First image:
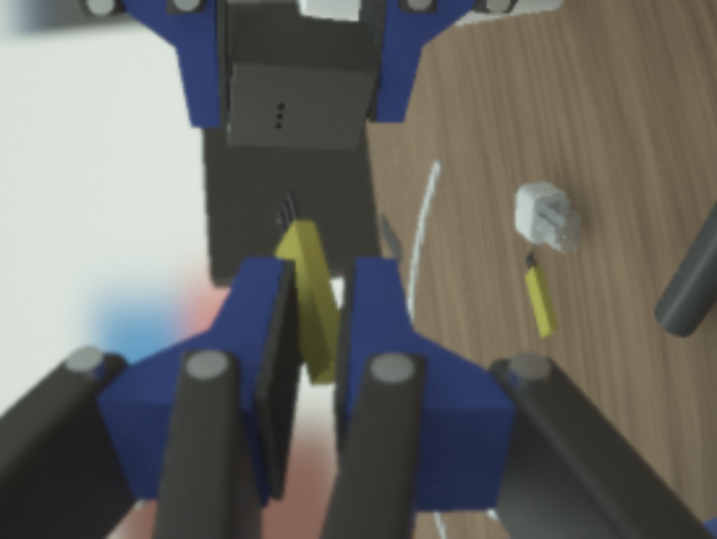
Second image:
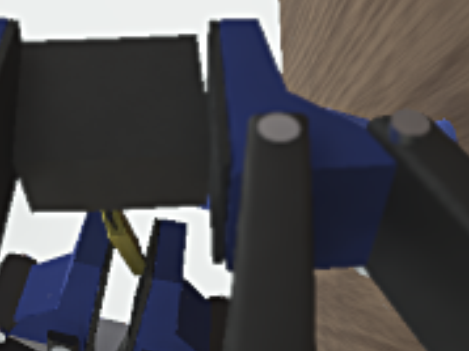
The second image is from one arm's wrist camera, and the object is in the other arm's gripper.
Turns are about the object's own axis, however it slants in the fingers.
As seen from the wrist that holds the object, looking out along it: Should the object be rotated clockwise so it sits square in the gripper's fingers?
no
